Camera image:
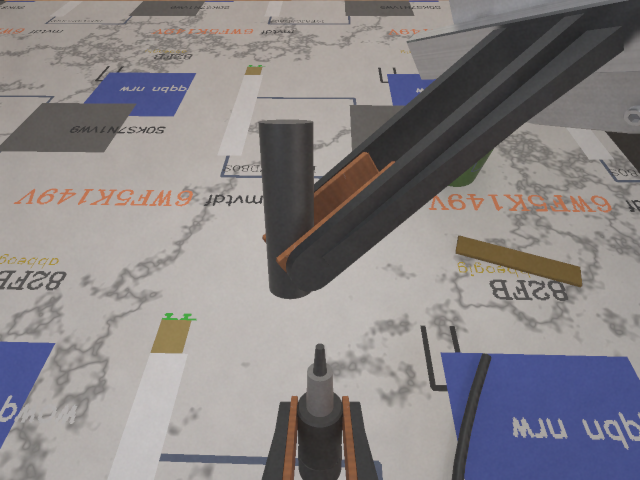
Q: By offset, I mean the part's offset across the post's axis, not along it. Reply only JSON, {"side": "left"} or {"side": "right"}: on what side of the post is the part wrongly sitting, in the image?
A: {"side": "left"}
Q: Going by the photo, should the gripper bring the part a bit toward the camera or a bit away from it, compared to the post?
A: A bit away from the camera, 2 mm.
